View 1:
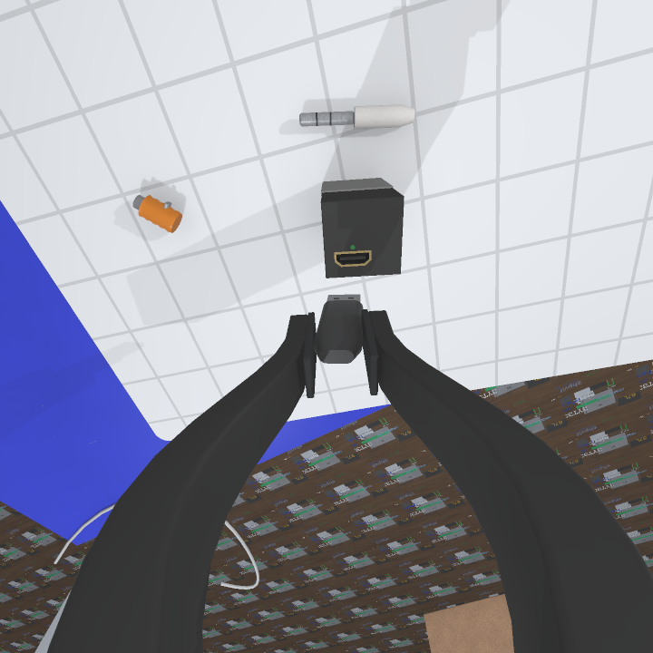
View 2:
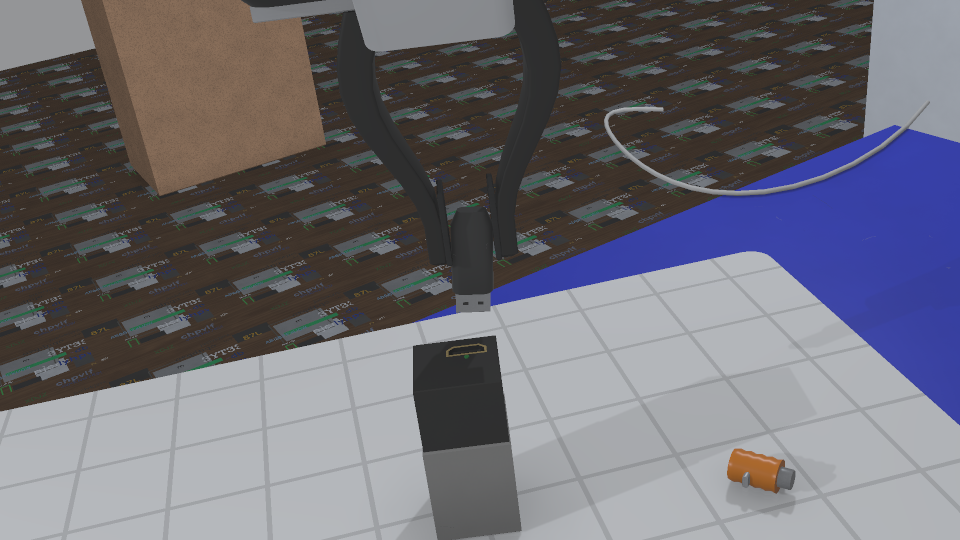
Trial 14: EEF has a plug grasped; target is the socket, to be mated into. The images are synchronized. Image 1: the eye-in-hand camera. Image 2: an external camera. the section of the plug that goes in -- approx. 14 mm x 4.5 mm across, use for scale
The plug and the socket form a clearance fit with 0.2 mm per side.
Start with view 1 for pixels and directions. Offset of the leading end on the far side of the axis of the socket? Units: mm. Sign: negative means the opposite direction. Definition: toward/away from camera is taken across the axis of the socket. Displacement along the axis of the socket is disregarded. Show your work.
View 1: leading end at (344, 298), socket at (352, 258)
View 2: leading end at (473, 309), socket at (466, 349)
Let g be the gap along the axis, d the offset away from view 1's camera, and s the offset to the right in view 1
s ≈ -6.2 mm
In view 1 it looks 16.2 mm out along the axis: 0.31 g + 0.95 d + 0.06 s = 16.2
In view 2 it looks 15.8 mm out along the axis: 0.84 g + 0.54 d - 0.04 s = 15.8
Solving: g = 9.2 mm, d = 14.4 mm
Final answer: 14.4
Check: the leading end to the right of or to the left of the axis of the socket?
Left
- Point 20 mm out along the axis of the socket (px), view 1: (356, 274)
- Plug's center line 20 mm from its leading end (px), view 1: (341, 320)
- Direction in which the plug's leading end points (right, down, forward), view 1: [0.11, -0.48, 0.87]
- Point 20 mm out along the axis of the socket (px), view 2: (460, 306)
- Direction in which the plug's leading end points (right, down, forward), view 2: [0.01, 0.88, 0.47]
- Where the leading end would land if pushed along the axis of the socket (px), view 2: (475, 328)
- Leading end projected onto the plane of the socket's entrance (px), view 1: (343, 290)
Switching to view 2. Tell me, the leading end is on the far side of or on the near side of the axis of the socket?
Far side
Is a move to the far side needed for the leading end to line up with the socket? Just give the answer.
No
